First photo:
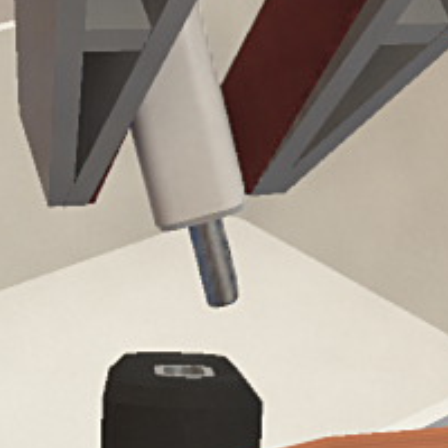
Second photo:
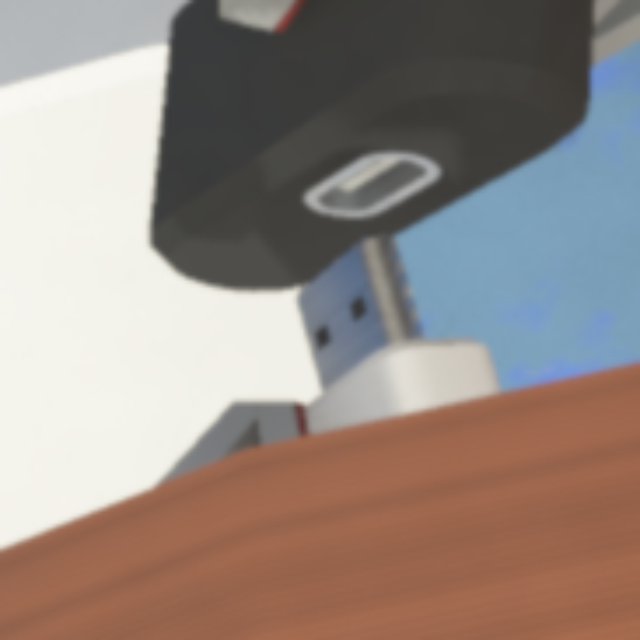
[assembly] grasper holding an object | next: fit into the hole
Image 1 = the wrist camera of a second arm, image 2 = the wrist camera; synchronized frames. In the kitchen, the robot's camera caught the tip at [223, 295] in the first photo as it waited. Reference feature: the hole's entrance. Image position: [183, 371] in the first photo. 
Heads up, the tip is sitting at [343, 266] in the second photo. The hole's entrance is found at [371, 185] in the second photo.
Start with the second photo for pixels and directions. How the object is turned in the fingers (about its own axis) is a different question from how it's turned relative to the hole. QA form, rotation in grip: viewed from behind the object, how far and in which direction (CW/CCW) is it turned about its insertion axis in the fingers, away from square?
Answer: 28° CW
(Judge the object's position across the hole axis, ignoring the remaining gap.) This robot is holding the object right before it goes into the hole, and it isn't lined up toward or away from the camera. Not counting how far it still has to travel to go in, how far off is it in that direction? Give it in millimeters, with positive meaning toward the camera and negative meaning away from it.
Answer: +3.8 mm
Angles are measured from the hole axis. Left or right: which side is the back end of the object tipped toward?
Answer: Right
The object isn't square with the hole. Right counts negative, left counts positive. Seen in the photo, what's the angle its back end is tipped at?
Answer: -19°
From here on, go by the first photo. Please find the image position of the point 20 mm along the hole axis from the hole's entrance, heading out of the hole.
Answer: [193, 119]
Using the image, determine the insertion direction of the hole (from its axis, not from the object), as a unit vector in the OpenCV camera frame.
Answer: [-0.02, 0.98, 0.17]
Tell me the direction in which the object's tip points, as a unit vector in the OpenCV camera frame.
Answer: [0.28, 0.91, 0.31]
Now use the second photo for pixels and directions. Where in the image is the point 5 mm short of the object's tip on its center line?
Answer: [367, 350]
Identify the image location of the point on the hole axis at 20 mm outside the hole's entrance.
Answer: [343, 530]
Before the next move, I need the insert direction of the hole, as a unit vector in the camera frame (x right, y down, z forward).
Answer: [0.10, -0.96, 0.28]
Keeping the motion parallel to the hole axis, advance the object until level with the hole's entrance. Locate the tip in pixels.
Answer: [352, 157]
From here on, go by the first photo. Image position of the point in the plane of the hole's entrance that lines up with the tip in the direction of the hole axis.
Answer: [220, 375]
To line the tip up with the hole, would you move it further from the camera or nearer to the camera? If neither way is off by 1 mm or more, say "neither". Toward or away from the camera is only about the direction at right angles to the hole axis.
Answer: Further
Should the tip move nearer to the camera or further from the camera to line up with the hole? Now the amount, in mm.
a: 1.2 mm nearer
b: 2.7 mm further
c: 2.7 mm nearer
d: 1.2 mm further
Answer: b
